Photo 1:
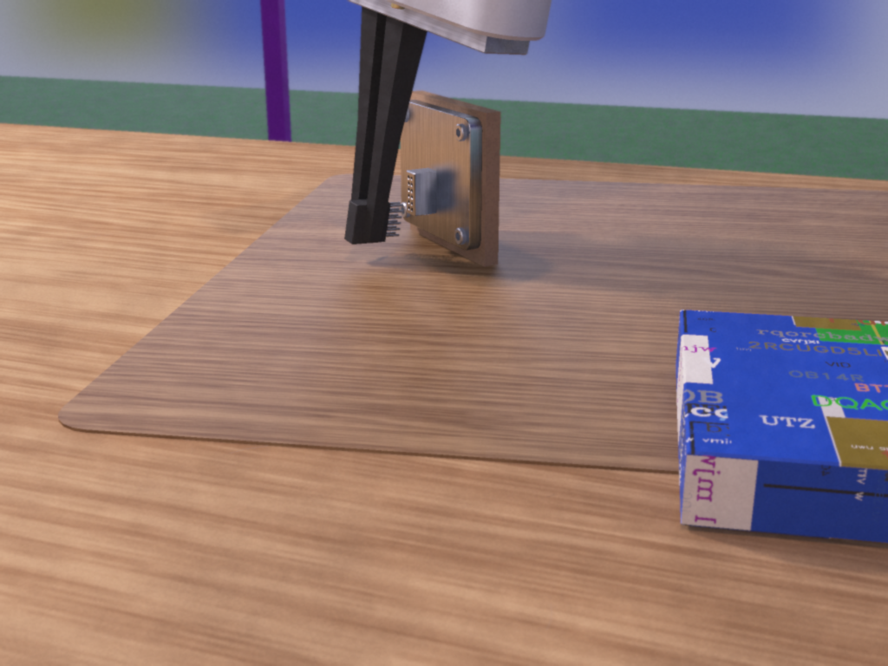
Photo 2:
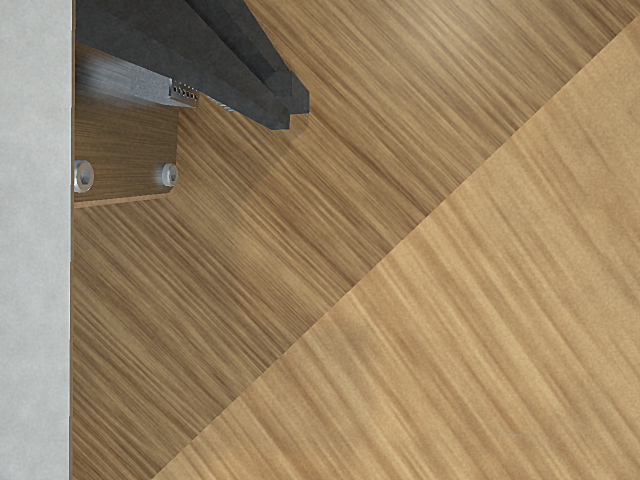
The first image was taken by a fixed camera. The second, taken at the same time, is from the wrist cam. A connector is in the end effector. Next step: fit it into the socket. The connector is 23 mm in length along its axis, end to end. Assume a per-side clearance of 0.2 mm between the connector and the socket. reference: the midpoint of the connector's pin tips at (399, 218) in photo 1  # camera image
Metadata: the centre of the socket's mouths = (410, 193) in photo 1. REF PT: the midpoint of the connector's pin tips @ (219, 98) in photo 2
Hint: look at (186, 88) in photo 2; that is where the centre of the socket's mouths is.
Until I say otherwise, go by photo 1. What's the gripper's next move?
Tilt the connector's back end 3 deg toward the bottom of the picture and 9 deg away from the viewer, pivoting on its tip. Roll it 8 deg anticlockwise, as seen from its back end. Shift the connector 9.5 mm toward the top of the picture and 3.1 mm toward the viewer. Then guide it straight in.
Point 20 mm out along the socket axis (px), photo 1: (365, 199)
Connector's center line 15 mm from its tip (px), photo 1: (368, 221)
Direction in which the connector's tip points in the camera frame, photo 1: [0.80, -0.12, 0.59]
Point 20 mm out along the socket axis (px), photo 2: (264, 96)
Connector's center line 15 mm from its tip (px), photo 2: (271, 95)
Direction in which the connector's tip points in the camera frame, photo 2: [-0.97, -0.01, 0.22]
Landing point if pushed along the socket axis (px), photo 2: (201, 96)
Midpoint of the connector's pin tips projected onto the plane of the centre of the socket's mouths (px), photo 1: (410, 217)
